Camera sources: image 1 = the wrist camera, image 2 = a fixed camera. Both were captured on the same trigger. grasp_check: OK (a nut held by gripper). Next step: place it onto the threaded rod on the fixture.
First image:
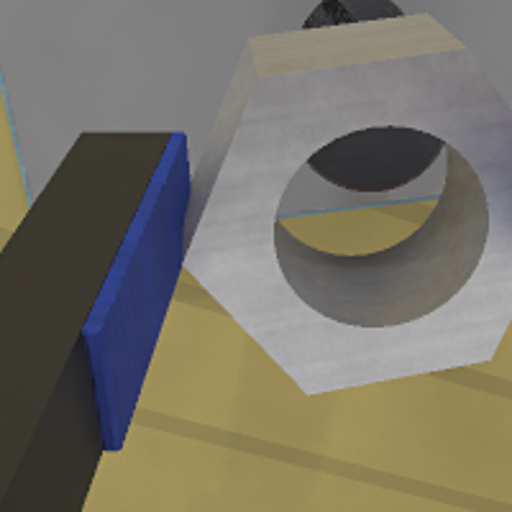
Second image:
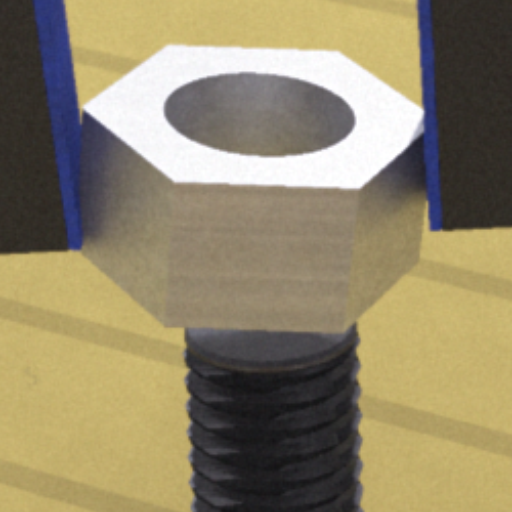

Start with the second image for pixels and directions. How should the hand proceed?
Swing the nut's tail end 6° left and 4° farther from the camera, pivoting on its leading end. Move the nut 0.27 cm right and 0.45 cm farther from the camera. Then slide it straight on.
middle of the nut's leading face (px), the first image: (356, 170)
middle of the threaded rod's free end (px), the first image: (370, 115)
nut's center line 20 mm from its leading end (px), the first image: (382, 229)
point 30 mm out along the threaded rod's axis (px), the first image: (382, 173)
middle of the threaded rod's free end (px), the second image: (270, 324)
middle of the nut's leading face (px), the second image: (246, 257)
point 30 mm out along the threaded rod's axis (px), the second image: (262, 111)
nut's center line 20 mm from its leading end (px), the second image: (259, 116)
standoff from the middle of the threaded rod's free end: 1.19 cm
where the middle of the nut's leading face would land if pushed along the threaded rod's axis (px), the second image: (250, 340)
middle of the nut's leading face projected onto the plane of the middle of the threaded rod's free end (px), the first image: (354, 147)
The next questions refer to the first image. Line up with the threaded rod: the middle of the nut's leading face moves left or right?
right
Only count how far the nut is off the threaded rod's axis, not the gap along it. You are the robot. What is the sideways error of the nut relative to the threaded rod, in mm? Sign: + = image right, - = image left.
-2.4 mm
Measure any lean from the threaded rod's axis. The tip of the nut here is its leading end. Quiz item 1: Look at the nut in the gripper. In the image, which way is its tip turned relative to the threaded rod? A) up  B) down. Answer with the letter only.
A
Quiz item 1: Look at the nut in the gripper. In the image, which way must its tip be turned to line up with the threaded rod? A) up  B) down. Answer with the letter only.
B
